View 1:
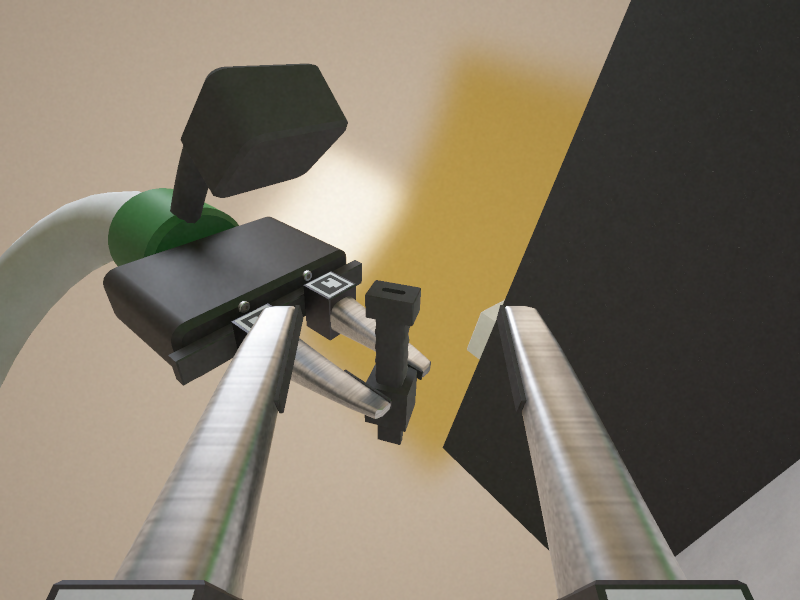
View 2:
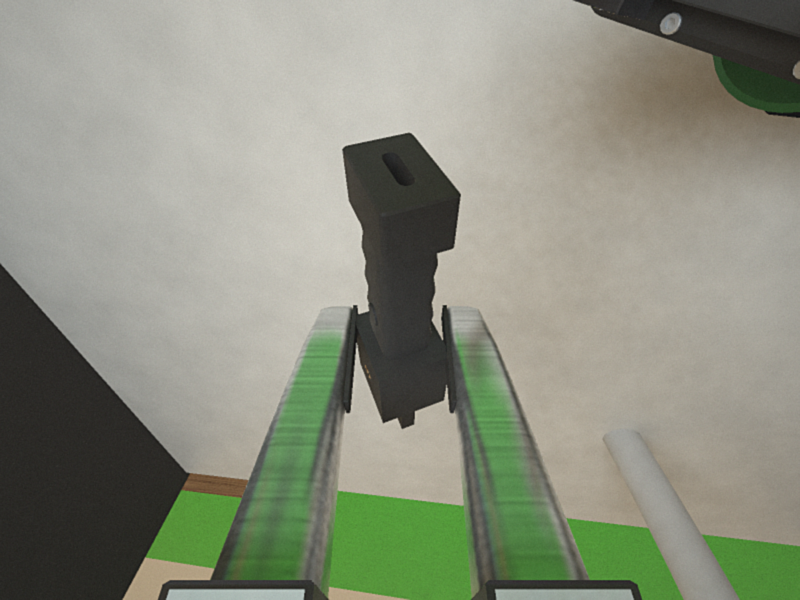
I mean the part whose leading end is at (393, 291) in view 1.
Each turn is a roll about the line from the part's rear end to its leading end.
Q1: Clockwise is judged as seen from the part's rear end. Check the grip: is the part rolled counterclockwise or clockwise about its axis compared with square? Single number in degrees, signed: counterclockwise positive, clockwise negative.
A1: -21
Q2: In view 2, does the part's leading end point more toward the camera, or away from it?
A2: toward
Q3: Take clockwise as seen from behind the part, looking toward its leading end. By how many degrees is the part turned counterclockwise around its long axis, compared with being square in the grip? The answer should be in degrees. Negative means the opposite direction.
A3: -21
